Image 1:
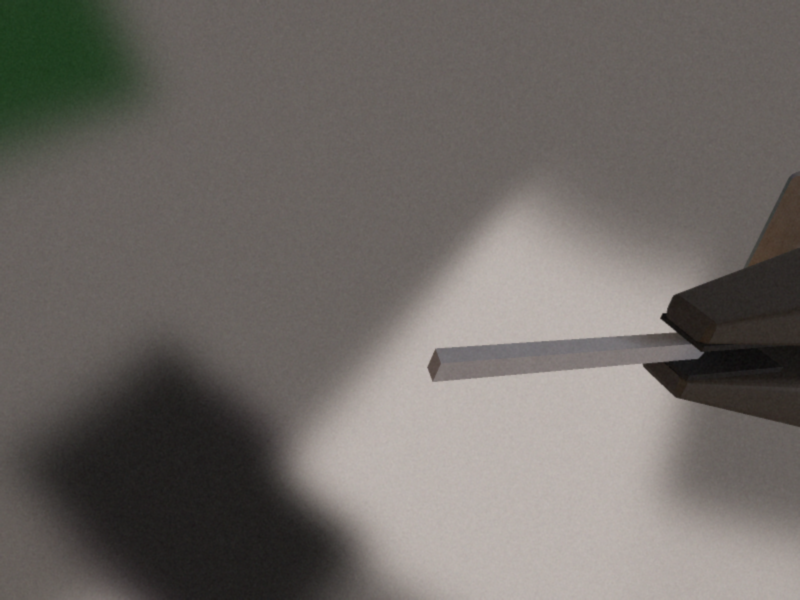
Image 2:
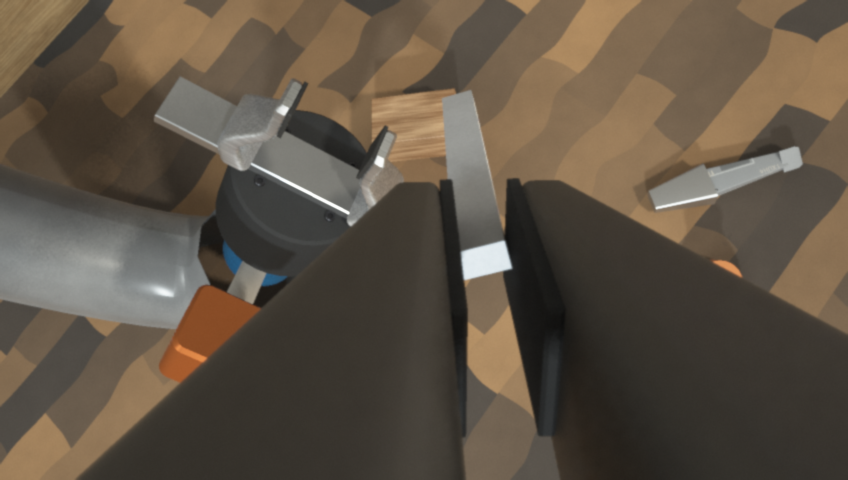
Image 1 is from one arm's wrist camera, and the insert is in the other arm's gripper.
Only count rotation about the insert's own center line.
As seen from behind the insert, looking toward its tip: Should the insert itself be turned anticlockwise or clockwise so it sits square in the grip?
Clockwise

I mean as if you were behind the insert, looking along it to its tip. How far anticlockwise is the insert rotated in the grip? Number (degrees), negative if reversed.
15
